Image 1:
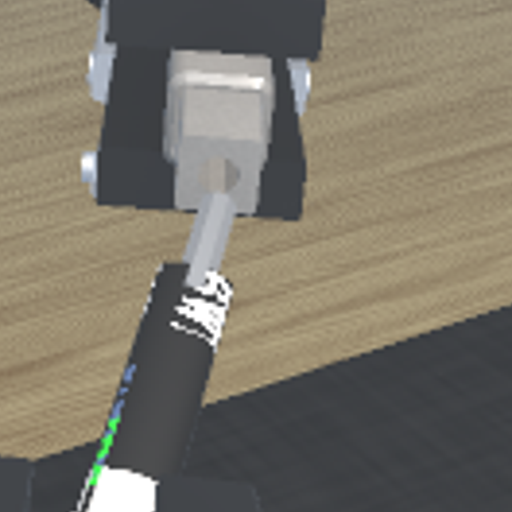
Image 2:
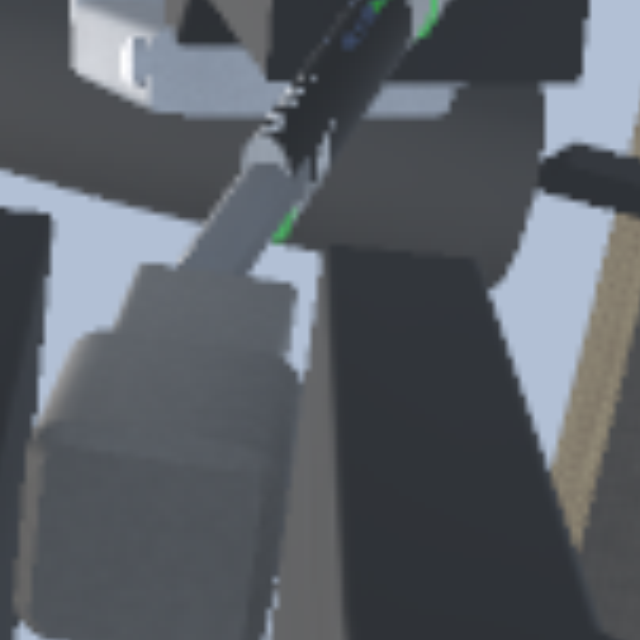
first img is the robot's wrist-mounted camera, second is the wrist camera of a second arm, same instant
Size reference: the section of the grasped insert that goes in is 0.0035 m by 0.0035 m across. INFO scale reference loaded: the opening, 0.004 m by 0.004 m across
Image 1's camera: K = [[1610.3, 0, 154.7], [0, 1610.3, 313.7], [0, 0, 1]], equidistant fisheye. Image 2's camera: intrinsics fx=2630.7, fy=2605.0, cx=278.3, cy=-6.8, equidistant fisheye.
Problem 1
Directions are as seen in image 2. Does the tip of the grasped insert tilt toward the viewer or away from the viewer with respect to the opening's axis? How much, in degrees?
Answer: 12 degrees away
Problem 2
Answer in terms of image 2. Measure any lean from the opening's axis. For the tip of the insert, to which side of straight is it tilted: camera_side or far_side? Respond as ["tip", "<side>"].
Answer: ["tip", "far_side"]
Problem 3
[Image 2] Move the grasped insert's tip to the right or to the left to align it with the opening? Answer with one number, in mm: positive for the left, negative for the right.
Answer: -1.3
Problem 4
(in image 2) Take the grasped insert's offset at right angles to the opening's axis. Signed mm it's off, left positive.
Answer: 1.3 mm
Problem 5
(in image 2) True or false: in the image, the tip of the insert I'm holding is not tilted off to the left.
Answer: False
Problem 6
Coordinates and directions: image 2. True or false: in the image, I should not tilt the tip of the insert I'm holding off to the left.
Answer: True
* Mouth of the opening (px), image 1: [218, 175]
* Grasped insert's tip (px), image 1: [218, 206]
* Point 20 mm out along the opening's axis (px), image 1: [218, 274]
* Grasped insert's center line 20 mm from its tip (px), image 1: [175, 346]
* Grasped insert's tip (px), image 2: [206, 277]
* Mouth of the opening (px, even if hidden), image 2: [208, 345]
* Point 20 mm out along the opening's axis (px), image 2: [249, 215]
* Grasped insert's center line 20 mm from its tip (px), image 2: [313, 122]
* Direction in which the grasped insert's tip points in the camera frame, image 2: [-0.31, 0.39, -0.86]
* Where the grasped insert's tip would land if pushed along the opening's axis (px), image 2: [185, 339]
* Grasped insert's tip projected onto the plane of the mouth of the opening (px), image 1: [218, 164]
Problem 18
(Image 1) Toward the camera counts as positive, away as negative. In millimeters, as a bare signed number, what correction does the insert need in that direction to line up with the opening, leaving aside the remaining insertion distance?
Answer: -1.3
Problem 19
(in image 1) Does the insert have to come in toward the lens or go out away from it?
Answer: out
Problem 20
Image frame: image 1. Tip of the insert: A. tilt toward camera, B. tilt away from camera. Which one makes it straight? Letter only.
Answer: B
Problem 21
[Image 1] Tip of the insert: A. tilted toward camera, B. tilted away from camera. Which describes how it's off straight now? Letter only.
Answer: A
